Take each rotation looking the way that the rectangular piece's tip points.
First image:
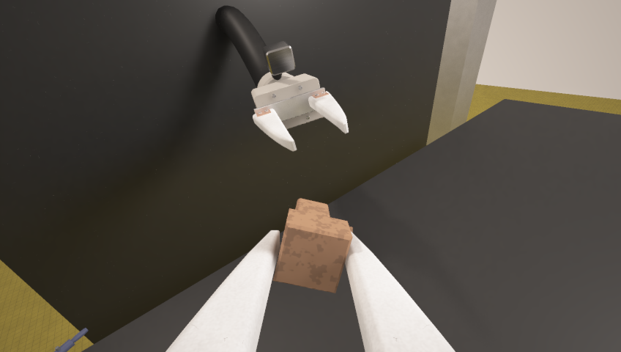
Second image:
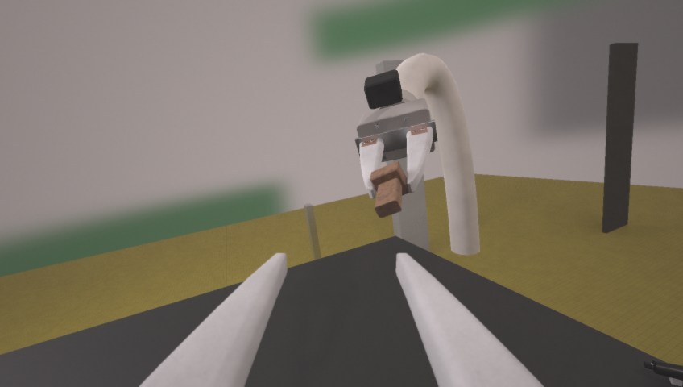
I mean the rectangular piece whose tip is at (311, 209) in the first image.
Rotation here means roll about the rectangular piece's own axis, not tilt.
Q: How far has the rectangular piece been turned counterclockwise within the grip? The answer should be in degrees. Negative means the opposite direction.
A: -13
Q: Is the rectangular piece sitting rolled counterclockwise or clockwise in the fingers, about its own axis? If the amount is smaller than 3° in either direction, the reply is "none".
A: Clockwise
